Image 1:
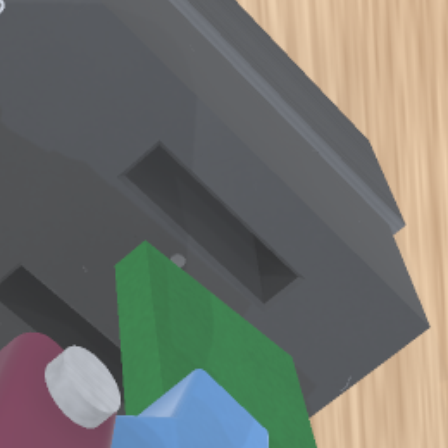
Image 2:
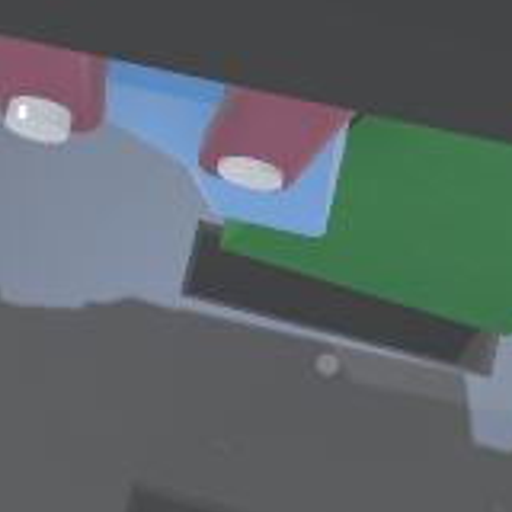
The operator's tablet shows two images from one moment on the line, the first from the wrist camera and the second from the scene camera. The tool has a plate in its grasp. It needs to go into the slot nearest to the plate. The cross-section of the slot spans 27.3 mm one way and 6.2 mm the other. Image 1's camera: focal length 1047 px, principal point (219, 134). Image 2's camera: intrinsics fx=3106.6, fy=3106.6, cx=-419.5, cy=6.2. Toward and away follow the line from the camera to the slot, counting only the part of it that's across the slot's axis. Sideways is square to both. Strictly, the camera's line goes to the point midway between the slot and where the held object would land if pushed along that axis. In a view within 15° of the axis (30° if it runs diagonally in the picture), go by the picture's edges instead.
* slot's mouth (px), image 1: (213, 229)
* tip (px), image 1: (207, 312)
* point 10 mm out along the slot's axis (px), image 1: (217, 269)
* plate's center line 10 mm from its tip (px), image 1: (217, 371)
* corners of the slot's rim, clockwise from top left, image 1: (124, 177), (159, 147), (298, 279), (264, 306)
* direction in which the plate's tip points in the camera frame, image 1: [-0.13, -0.50, 0.86]
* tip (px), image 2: (368, 266)
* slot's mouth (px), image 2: (342, 297)
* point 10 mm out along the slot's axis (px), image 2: (359, 267)
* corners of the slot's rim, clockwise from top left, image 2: (204, 228), (498, 305), (484, 369), (188, 290)
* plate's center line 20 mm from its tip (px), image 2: (441, 212)
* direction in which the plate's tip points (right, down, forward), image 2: [-0.05, 0.30, 0.95]
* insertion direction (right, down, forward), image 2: [0.08, 0.35, 0.93]
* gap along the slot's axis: 17.3 mm
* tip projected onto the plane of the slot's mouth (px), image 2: (338, 318)
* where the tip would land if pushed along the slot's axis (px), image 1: (202, 239)
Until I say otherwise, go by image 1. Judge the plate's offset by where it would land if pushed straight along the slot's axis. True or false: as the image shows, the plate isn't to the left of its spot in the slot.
False
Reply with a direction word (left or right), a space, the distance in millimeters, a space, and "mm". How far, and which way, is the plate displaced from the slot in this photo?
left 1.6 mm
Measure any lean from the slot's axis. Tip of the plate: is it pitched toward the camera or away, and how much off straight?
Toward, 7.0°
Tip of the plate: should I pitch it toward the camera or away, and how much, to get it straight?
Away, 7.0°
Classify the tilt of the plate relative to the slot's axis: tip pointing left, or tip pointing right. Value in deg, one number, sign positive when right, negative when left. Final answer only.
-4.4
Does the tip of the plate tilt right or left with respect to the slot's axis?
left
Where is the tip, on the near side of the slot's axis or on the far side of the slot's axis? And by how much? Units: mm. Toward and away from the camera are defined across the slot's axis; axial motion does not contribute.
1.3 mm to the far side
